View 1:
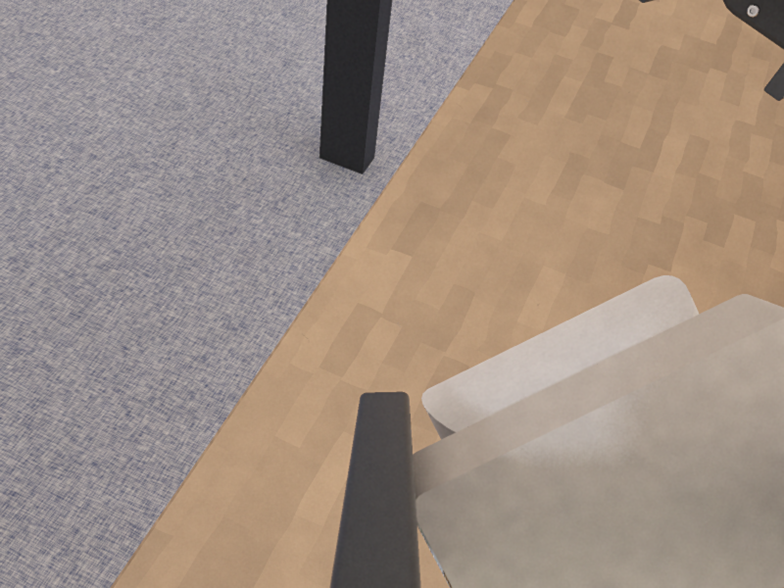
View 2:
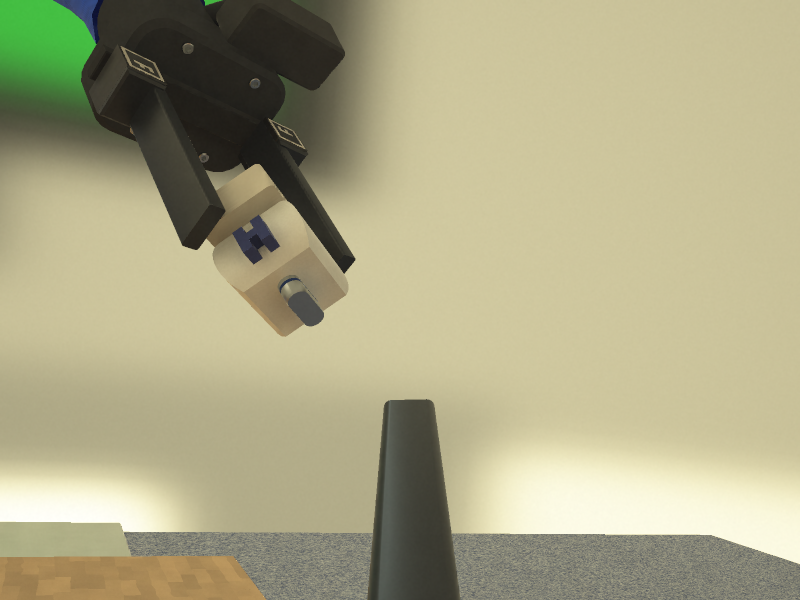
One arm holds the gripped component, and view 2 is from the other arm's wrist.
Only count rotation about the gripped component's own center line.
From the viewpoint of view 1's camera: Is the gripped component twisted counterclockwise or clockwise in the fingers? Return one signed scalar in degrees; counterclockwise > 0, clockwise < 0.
25
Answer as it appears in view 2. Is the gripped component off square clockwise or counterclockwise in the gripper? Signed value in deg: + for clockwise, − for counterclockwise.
25
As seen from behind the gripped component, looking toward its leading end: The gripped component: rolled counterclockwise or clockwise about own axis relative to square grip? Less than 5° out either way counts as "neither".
Counterclockwise
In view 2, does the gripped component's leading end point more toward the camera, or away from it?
Toward
